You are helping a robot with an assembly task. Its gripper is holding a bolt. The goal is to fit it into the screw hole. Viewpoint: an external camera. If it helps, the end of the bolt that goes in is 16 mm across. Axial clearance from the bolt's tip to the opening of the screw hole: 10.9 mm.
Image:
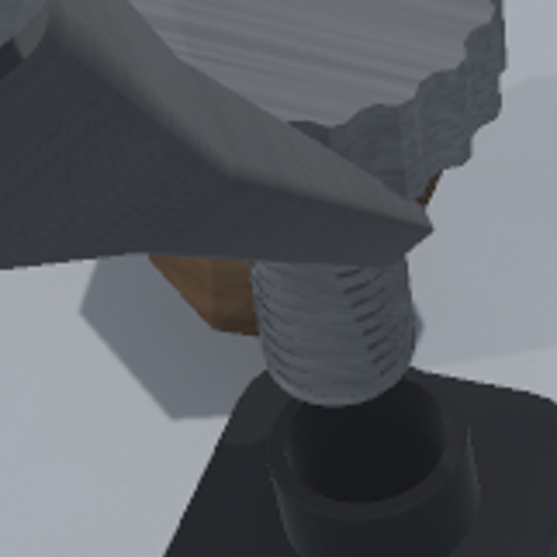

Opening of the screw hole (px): [367, 437]
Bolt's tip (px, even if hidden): [339, 350]
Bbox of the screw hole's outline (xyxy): [285, 374, 448, 502]
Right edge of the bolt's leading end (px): [408, 338]
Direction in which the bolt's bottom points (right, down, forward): [-0.10, 0.63, 0.77]
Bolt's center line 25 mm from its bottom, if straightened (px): [305, 197]
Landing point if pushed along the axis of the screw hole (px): [353, 412]
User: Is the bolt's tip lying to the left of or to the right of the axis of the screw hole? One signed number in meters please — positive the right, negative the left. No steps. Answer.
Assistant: -0.0008
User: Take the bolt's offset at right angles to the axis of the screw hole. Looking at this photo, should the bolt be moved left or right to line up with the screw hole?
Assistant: It should be moved right.
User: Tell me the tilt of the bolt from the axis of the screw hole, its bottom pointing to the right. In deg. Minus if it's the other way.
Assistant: -3
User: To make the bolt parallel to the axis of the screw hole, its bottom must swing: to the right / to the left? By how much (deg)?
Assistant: Right, 3 degrees
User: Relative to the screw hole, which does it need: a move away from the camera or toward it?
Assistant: toward
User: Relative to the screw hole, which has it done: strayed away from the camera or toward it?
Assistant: away
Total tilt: 3 degrees
